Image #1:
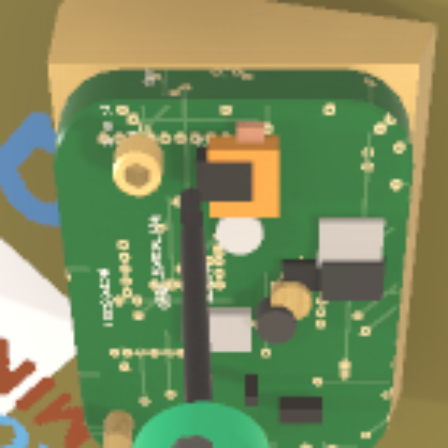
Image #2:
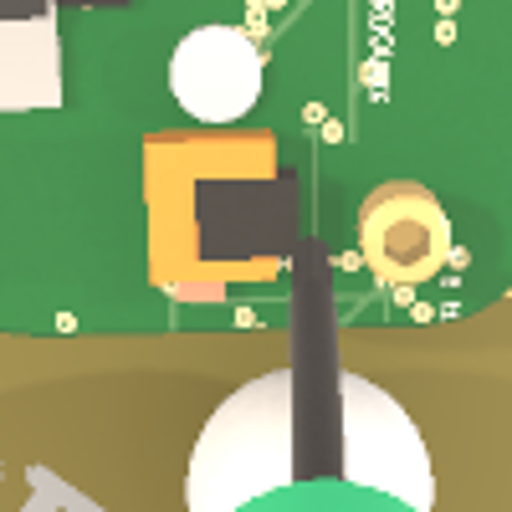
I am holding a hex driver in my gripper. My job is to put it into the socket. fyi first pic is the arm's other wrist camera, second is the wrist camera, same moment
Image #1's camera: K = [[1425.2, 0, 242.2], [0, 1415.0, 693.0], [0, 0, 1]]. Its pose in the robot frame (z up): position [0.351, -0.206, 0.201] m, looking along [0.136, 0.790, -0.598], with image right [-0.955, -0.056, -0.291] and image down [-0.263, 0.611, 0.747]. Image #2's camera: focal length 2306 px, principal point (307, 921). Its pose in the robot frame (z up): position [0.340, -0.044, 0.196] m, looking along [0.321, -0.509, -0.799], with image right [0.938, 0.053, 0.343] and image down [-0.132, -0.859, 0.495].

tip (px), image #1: (191, 197)
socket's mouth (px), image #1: (137, 175)
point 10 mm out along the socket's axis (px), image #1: (132, 215)
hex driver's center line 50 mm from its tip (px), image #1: (199, 411)
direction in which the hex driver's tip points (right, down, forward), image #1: [-0.04, -0.74, 0.67]
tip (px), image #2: (311, 255)
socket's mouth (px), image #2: (406, 242)
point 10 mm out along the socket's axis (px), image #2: (420, 279)
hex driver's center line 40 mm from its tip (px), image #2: (319, 470)
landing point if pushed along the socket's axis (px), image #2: (307, 238)
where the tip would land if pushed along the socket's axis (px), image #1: (192, 179)
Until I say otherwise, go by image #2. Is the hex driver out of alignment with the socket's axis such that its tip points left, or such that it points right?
right
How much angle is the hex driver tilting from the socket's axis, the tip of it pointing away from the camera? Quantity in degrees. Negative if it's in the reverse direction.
-2
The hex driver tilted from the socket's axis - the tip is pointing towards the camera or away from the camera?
towards
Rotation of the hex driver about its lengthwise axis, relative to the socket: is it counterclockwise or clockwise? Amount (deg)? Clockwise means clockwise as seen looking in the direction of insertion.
Can't tell exactly from this view: somewhere between 16 deg clockwise and 12 deg counterclockwise. A closer look or another angle would help.
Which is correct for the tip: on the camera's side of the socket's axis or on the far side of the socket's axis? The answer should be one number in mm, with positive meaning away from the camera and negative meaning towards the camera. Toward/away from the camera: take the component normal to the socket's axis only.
-2.8
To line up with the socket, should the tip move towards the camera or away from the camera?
away
